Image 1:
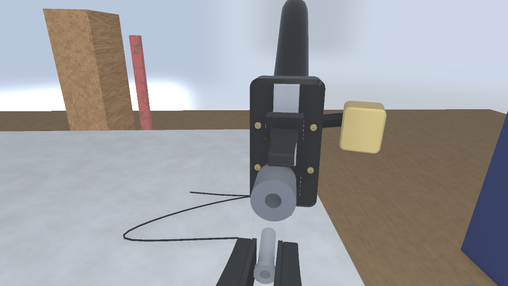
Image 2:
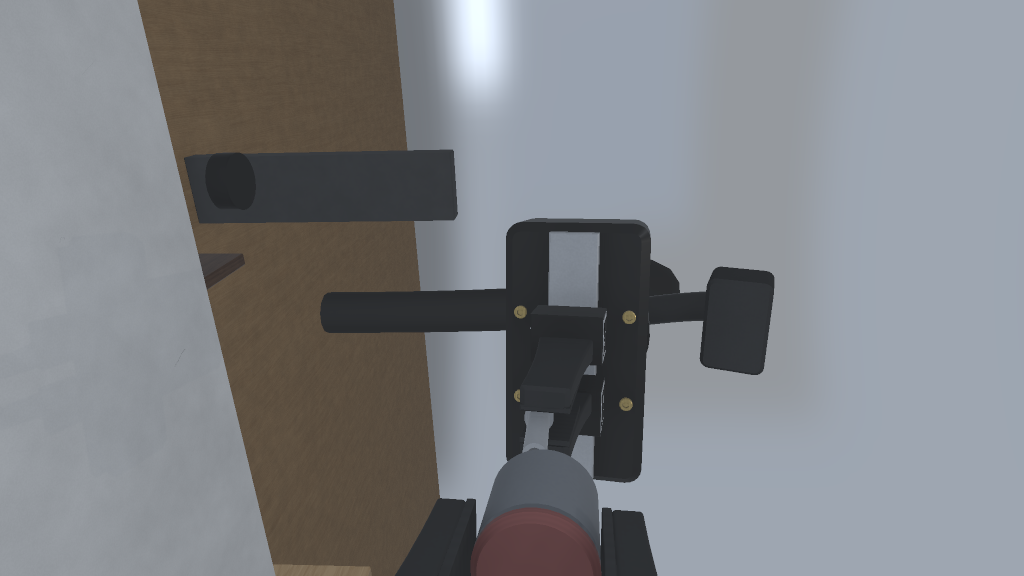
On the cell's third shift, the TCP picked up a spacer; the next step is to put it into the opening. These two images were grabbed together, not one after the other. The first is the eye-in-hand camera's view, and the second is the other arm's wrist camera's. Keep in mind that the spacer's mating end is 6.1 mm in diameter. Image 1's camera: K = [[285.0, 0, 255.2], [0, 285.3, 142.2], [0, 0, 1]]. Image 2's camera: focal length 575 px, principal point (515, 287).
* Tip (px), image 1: (268, 233)
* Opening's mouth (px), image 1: (273, 201)
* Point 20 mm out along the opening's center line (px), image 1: (269, 224)
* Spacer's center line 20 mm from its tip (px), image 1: (265, 268)
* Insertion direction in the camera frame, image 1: [0.13, -0.29, 0.95]
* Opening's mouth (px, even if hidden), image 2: (544, 499)
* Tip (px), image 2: (534, 454)
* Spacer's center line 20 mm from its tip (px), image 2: (538, 419)
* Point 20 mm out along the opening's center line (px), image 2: (550, 456)
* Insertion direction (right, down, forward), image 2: [-0.12, 0.17, -0.98]
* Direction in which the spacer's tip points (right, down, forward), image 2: [-0.09, 0.21, -0.97]
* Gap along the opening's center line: 20.9 mm
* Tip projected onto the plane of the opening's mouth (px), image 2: (526, 499)
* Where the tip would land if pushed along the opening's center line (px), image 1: (272, 208)

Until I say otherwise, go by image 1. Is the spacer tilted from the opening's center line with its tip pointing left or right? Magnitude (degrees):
Left, 2°

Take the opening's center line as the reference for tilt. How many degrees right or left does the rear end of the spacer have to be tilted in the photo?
2° left.

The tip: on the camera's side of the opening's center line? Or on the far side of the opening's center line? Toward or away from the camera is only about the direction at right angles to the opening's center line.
Far side

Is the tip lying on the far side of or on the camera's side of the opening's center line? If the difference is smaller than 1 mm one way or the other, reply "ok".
Far side

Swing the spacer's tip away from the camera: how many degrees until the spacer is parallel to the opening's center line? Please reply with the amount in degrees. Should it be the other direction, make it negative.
1

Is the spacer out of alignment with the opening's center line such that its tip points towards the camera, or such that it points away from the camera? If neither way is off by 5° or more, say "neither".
neither
